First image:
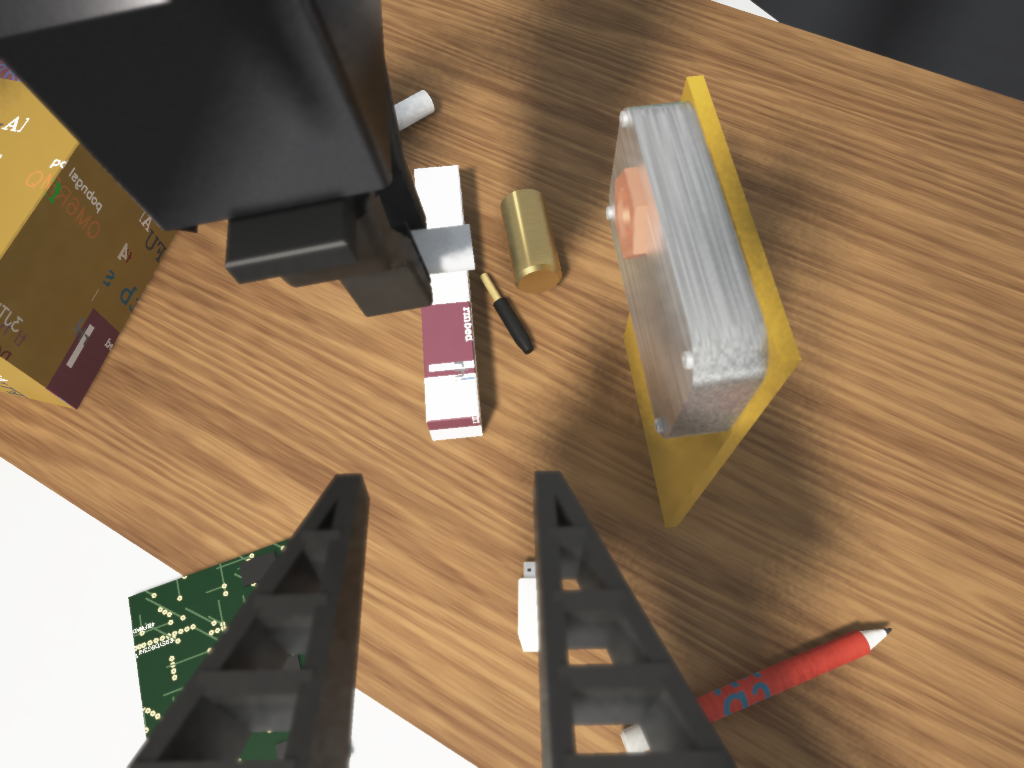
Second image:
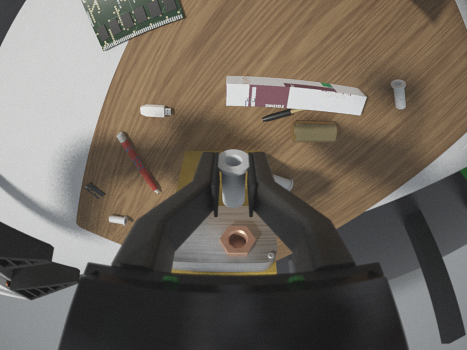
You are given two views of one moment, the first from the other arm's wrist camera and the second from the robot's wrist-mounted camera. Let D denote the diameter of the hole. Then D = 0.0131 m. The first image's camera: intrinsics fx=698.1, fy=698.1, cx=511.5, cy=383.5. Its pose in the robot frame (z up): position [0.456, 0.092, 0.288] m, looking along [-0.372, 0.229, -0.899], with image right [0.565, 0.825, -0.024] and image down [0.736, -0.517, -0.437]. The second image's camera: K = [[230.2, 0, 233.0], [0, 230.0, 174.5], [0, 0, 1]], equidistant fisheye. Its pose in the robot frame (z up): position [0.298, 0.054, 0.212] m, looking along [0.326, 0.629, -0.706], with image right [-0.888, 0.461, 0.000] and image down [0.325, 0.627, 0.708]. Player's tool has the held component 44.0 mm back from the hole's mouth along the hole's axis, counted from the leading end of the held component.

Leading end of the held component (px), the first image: (472, 246)
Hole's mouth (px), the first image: (623, 216)
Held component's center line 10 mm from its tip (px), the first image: (437, 250)
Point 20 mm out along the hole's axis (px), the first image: (554, 223)
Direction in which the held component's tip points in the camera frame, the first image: [0.99, -0.12, 0.03]
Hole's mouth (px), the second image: (237, 239)
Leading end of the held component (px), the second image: (233, 199)
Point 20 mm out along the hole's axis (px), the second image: (238, 224)
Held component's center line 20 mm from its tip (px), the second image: (233, 175)
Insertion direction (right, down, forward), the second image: [0.00, 0.71, 0.71]
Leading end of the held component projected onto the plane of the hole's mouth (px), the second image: (233, 236)
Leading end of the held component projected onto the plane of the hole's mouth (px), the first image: (624, 229)

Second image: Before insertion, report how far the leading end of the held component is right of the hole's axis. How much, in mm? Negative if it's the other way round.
-3

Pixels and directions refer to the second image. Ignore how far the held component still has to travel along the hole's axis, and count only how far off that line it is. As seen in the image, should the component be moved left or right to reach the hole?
Right

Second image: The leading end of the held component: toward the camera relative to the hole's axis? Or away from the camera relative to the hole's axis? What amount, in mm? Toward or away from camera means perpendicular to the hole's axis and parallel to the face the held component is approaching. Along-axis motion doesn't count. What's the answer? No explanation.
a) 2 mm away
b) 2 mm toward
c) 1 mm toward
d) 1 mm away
a

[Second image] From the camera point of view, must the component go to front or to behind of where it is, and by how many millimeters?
To front, 2 mm
